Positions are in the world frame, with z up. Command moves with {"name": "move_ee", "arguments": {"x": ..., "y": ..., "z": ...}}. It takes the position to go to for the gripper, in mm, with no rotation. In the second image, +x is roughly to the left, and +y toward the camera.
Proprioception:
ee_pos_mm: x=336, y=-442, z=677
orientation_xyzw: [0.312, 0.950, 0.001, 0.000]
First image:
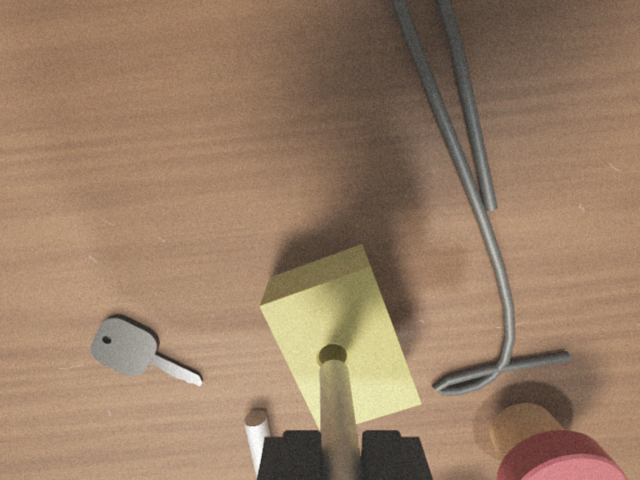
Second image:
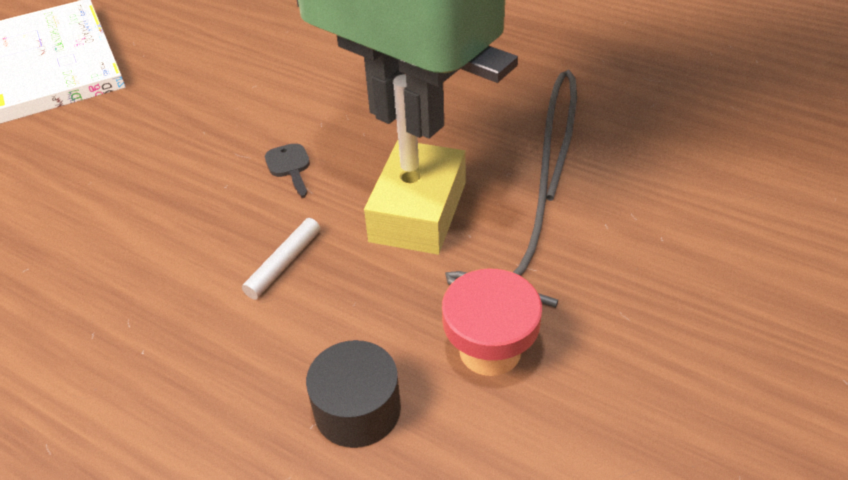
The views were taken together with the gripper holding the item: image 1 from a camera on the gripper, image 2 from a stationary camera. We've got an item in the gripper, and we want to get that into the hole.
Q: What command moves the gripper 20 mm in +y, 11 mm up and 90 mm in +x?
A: {"name": "move_ee", "arguments": {"x": 426, "y": -422, "z": 688}}

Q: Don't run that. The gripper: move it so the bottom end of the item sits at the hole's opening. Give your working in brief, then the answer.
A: Now at x=336, y=-442, z=677
Move by x=0, y=0, z=-8
x: 336 + 0 = 336
y: -442 + 0 = -442
z: 677 - 8 = 669
=> {"name": "move_ee", "arguments": {"x": 336, "y": -442, "z": 669}}
